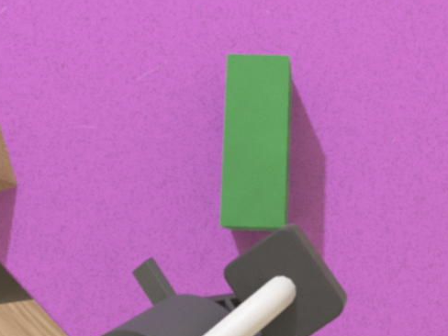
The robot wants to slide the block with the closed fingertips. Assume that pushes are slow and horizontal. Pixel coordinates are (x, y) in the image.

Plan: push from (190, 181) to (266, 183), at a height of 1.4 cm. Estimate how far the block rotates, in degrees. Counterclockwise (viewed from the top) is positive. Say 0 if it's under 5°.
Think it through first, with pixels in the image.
In the image, it goes mostly right.
The center of mass is at (258, 146). Projected to the push's height, it's at (260, 150).
The push's line passes below the center of mass.
Pushing right, below the center of mass, turns it counterclockwise.
Answer: 28
